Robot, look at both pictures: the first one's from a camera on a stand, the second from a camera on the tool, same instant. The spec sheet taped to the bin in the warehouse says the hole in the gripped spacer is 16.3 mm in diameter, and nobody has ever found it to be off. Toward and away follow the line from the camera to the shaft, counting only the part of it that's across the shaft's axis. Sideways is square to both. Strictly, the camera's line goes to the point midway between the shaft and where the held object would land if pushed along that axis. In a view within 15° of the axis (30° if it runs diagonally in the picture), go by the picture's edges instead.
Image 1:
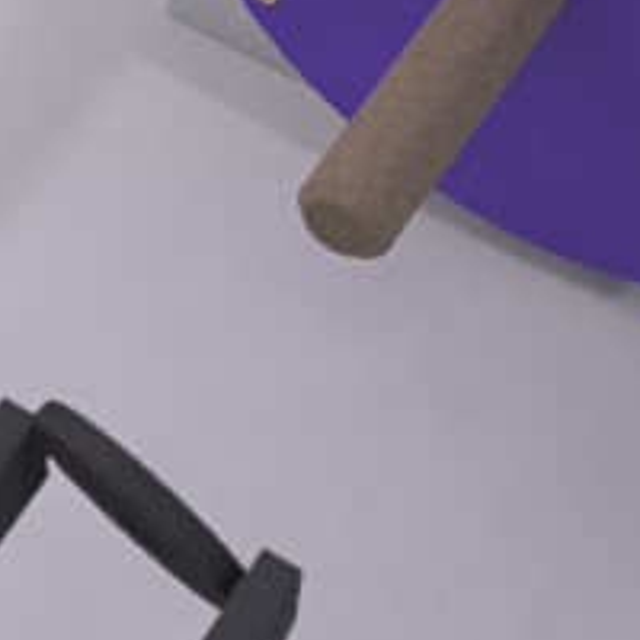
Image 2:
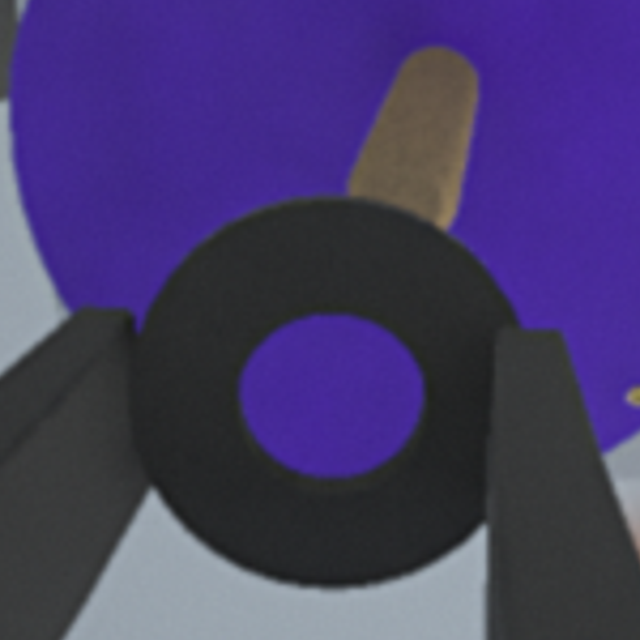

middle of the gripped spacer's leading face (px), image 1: (151, 495)
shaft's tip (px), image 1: (337, 229)
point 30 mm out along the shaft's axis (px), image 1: (222, 386)
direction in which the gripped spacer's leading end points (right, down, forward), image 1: [0.68, -0.72, 0.14]
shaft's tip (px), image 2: (400, 201)
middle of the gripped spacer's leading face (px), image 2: (331, 392)
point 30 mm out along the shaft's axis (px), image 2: (367, 309)
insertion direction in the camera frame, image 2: [-0.02, -0.42, 0.91]
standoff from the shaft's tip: 48.0 mm
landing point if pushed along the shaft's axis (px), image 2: (395, 194)
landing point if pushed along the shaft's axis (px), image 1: (340, 235)
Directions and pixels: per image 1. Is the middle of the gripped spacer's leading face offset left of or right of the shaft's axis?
right
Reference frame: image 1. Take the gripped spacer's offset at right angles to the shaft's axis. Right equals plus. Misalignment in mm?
0.9 mm
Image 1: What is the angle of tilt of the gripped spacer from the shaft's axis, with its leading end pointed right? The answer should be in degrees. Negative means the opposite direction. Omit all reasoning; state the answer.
7
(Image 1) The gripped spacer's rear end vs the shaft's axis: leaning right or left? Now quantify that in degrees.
7 degrees left
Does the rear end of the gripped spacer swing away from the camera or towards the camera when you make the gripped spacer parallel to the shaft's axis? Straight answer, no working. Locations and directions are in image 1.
towards
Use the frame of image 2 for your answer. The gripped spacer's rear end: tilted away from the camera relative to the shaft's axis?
no
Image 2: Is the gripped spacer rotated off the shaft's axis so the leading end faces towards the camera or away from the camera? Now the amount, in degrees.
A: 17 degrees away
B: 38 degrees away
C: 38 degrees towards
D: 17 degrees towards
A
